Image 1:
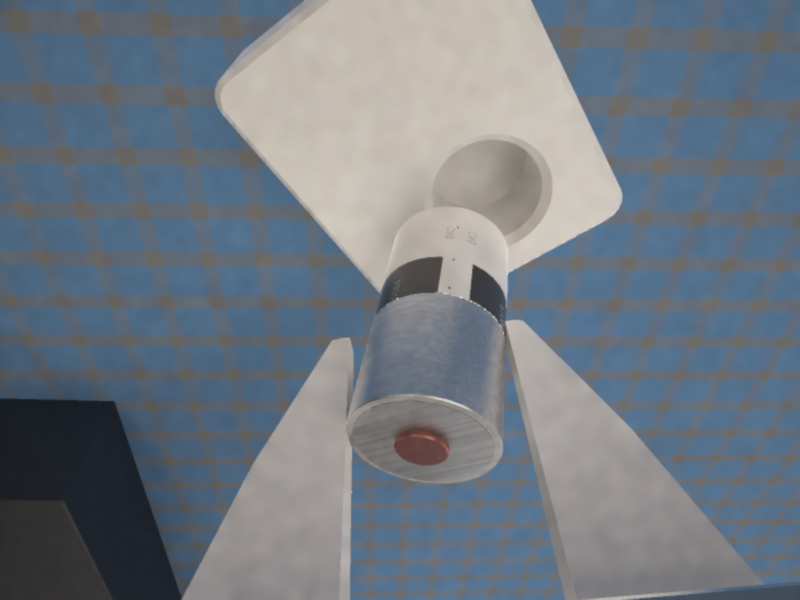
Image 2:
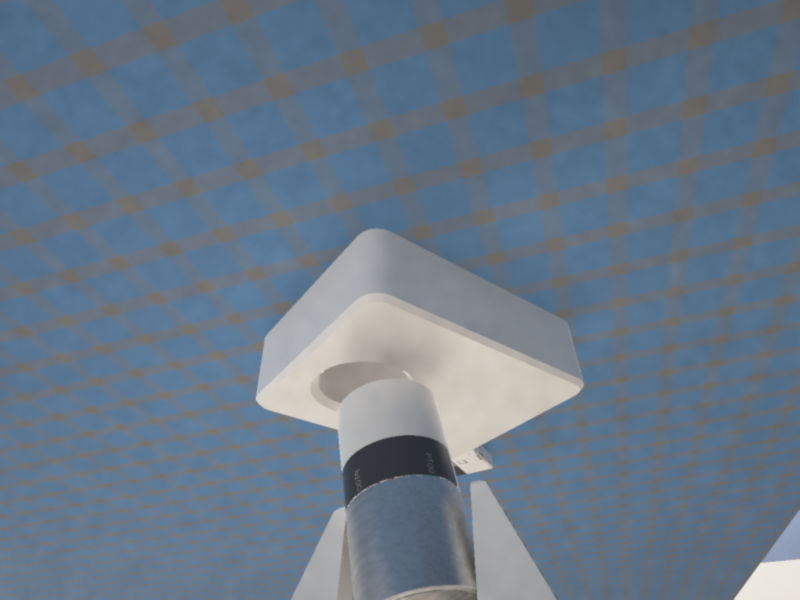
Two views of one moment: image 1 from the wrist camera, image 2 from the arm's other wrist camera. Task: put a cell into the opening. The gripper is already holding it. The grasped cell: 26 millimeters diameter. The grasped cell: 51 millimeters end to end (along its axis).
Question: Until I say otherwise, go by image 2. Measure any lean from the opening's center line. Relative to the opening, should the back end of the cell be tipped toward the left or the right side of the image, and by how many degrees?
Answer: Toward the left side, 7 degrees
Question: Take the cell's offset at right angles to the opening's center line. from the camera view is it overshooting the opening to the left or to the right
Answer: to the right
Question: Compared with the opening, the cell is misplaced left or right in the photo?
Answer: Right
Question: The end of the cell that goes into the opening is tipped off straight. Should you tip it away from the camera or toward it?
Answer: toward
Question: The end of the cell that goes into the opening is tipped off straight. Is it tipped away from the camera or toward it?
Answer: away
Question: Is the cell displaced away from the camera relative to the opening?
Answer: No
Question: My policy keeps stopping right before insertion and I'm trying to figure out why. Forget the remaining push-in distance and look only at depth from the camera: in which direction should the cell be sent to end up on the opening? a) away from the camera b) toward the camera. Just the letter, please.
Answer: a
